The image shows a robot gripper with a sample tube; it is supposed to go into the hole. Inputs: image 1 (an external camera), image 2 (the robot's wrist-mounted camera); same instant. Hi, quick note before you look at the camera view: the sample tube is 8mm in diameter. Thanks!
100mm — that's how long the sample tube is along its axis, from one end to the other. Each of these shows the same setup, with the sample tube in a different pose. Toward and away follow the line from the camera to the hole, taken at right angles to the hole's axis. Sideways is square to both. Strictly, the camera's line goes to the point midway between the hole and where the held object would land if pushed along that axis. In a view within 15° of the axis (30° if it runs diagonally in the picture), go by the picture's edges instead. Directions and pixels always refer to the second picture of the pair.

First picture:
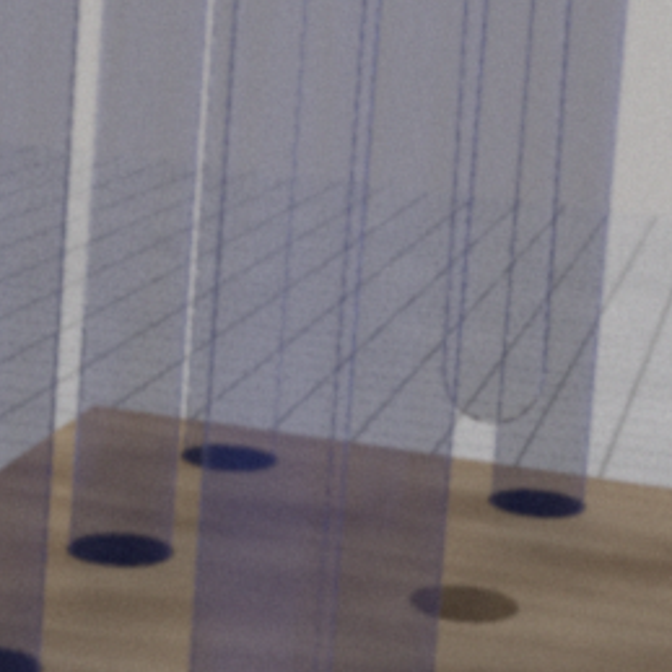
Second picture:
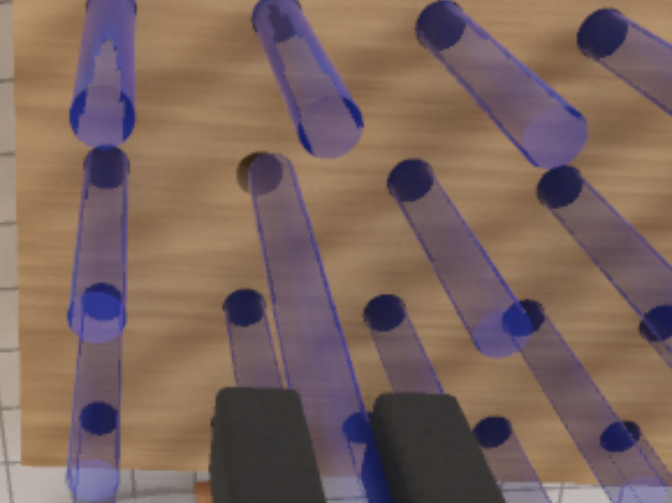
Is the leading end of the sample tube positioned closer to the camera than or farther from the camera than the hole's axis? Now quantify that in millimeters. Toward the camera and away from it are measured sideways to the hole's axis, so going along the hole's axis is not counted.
5.9 mm closer

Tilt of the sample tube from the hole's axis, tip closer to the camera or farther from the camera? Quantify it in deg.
2° closer

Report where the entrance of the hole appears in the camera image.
[259, 173]

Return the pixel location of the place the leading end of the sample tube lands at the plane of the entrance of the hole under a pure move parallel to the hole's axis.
[261, 141]

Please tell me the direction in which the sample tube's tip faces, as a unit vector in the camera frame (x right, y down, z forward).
[0.00, -0.55, 0.83]

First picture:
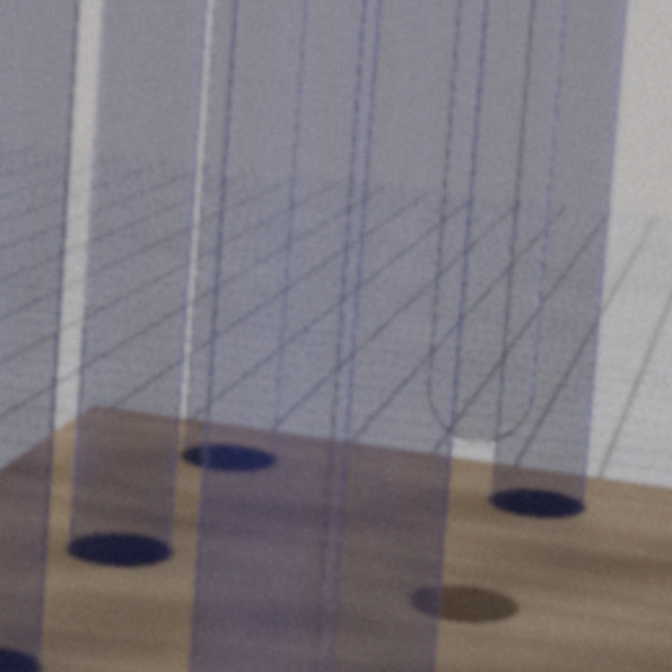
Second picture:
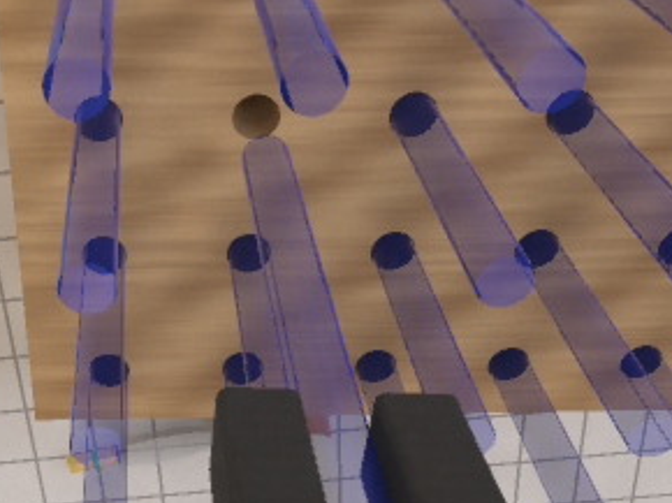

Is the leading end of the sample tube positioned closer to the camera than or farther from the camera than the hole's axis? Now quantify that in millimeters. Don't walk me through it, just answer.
0.1 mm farther

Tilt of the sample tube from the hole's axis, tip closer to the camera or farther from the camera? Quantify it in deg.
0°

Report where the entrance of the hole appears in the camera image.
[256, 117]

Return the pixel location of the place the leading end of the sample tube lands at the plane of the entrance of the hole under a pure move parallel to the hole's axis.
[256, 117]

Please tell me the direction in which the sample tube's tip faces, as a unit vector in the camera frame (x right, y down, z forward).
[-0.02, -0.59, 0.81]

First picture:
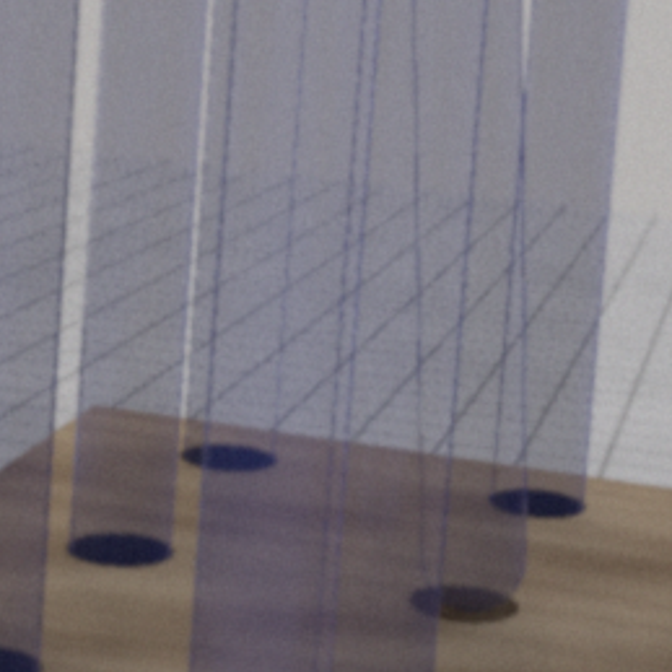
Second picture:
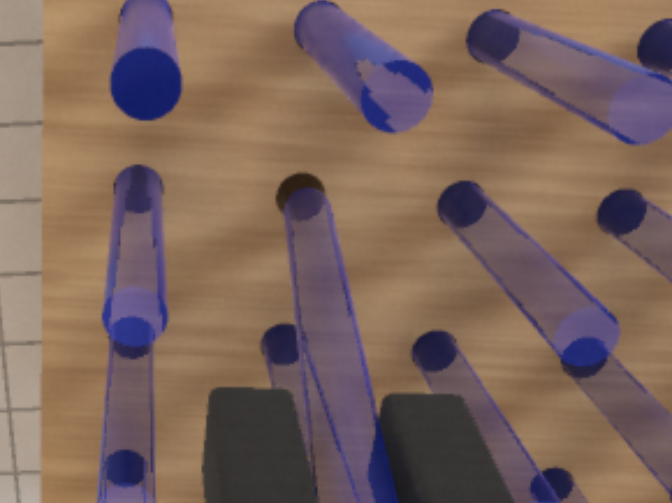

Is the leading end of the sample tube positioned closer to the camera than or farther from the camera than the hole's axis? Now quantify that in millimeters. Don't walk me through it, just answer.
1.5 mm farther

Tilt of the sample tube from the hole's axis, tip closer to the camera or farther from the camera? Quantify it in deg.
1° closer

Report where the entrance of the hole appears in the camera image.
[300, 197]

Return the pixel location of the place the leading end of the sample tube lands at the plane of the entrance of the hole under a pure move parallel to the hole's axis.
[306, 203]

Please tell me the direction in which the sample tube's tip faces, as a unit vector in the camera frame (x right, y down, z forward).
[0.08, -0.47, 0.88]

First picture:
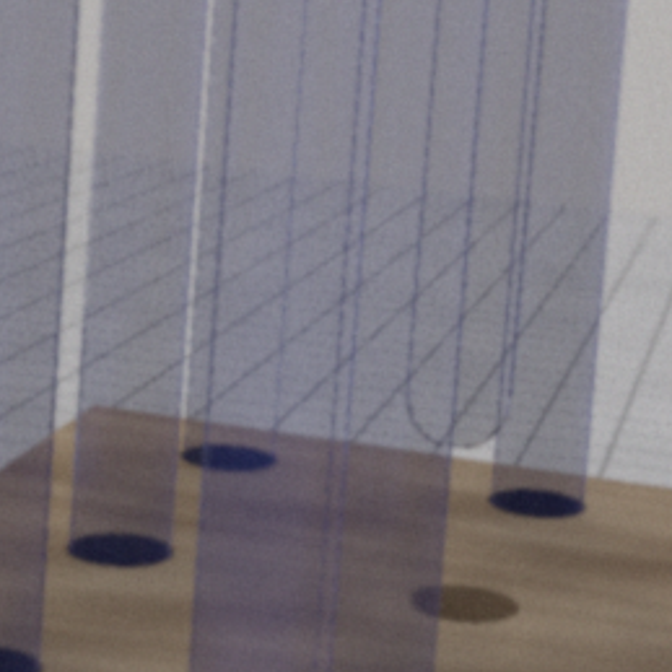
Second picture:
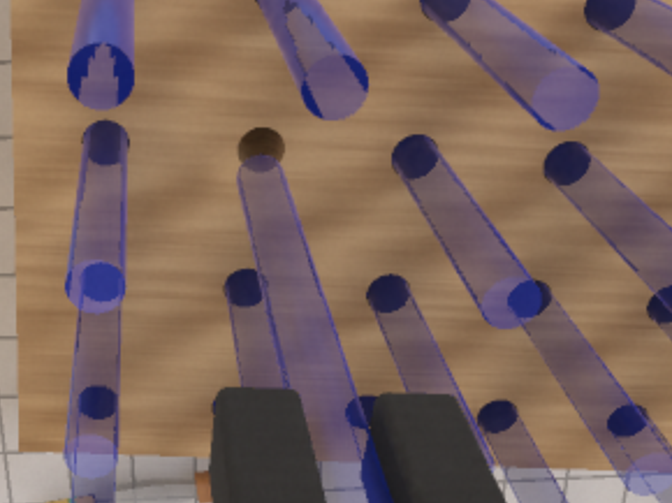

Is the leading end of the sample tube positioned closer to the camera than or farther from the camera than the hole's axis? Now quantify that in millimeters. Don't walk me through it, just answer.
1.5 mm closer

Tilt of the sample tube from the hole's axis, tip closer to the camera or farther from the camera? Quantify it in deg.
2° closer

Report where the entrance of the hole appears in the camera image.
[261, 150]

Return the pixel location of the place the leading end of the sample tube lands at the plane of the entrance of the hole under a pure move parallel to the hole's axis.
[251, 145]

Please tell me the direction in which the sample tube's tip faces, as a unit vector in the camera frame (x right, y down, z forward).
[-0.02, -0.55, 0.83]

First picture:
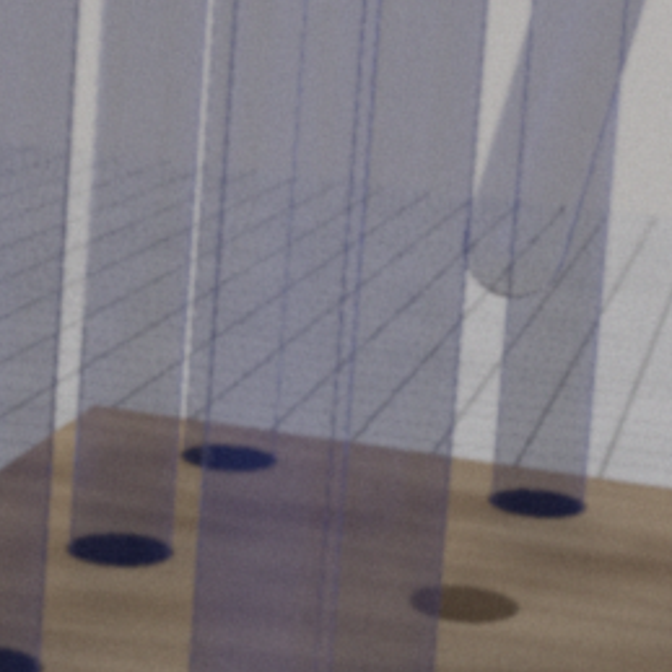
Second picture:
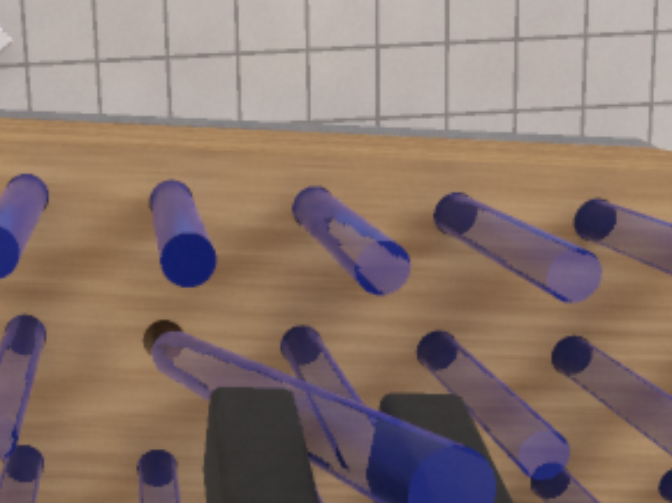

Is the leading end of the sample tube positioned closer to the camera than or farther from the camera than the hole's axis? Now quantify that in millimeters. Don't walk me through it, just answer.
4.7 mm closer

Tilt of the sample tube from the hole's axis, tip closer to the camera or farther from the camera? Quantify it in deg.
8° farther

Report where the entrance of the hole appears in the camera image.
[164, 340]

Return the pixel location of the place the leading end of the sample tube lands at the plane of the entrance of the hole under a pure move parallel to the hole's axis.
[164, 317]

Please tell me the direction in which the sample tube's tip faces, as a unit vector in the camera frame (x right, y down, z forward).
[-0.22, -0.12, 0.97]

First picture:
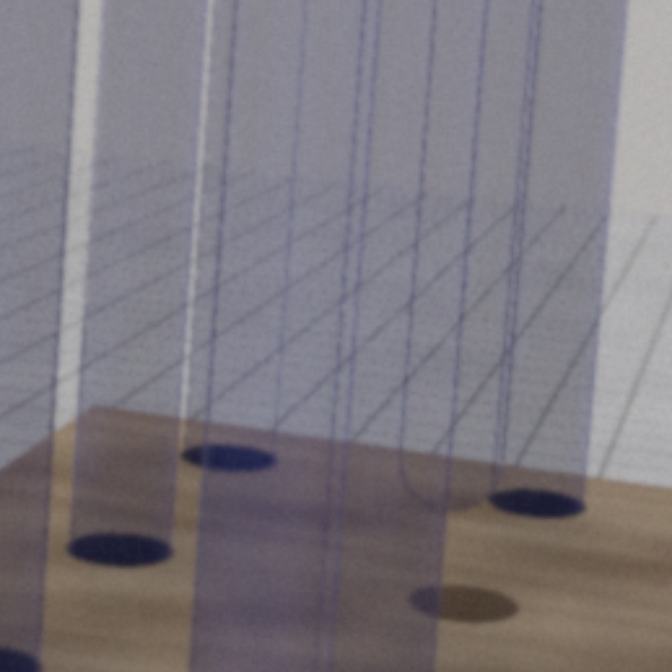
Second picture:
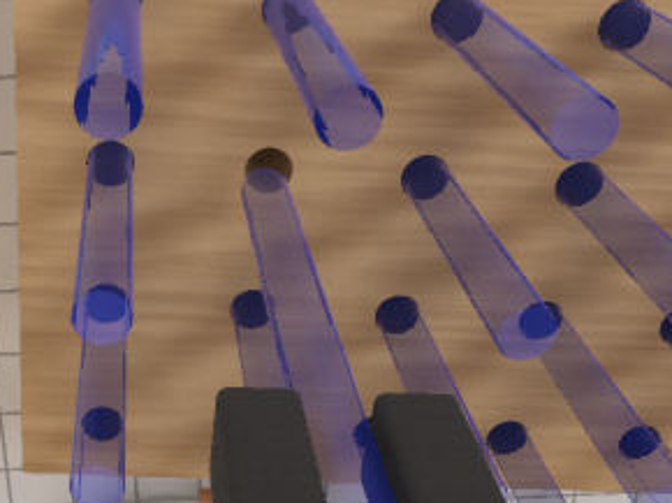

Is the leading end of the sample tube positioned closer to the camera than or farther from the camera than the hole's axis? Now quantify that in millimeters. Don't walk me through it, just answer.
1.0 mm closer

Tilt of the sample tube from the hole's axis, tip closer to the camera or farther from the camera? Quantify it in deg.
0°

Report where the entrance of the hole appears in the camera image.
[268, 170]

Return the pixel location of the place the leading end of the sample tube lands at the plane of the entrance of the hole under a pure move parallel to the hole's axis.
[258, 168]

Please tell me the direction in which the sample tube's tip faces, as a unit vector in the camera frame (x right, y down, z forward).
[-0.01, -0.52, 0.85]
